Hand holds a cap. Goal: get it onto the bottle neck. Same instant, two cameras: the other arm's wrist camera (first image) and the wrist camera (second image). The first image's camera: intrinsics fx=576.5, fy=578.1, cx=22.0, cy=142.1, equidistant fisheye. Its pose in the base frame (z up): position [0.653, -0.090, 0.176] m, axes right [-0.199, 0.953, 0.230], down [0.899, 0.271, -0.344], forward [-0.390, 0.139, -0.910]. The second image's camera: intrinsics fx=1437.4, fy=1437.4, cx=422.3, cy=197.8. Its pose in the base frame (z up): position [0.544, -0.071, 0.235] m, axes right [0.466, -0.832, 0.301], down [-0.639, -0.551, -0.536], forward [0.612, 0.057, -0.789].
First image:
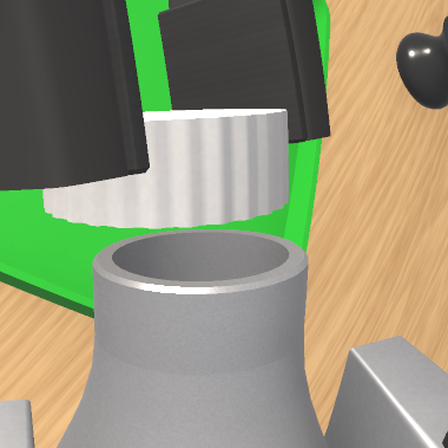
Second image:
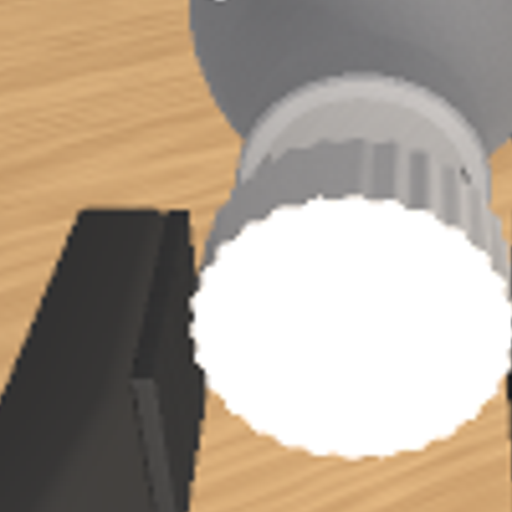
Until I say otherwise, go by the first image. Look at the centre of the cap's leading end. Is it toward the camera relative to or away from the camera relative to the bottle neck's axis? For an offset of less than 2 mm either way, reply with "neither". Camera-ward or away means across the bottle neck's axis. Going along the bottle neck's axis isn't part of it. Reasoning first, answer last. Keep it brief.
The first image: leading end at (166, 200), bottle neck at (200, 253)
The second image: leading end at (357, 270), bottle neck at (363, 191)
Let g be the gap along the axis, d the offset away from the first image's camera, and s the offset to the right in the first image
s ≈ -4.3 mm
In the first image it looks 6.9 mm out along the axis: 0.96 g + 0.27 d + 0.01 s = 6.9
In the second image it looks -0.1 mm across the axis (right is positive): -0.72 d - 0.69 s = -0.1
Solving: g = 6.0 mm, d = 4.3 mm
So: Away

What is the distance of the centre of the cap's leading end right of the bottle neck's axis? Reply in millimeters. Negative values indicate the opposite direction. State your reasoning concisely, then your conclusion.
Leading end at (166, 200), bottle neck at (200, 253)
Gap along the axis ≈ 6.0 mm
Pushed straight on, it lands at (167, 245)
Its miss has a component of 33.5 px left
Scale that way ≈ 7.73 px/mm
Offset = 33.5 / 7.73 = 4.3 mm
So: -4.3
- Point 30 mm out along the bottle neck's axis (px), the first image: (190, 7)
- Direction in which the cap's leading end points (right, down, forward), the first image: [0.06, 1.00, 0.07]
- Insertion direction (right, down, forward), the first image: [0.06, 1.00, 0.07]
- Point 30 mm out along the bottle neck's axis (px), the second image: (351, 368)
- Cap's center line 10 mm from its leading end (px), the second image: (353, 328)
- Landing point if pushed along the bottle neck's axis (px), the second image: (359, 239)

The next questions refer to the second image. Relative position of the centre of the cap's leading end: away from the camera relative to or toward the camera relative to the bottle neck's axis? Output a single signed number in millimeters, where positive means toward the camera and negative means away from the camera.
-6.1

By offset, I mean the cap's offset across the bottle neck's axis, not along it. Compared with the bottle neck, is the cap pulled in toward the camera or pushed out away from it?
Pushed out
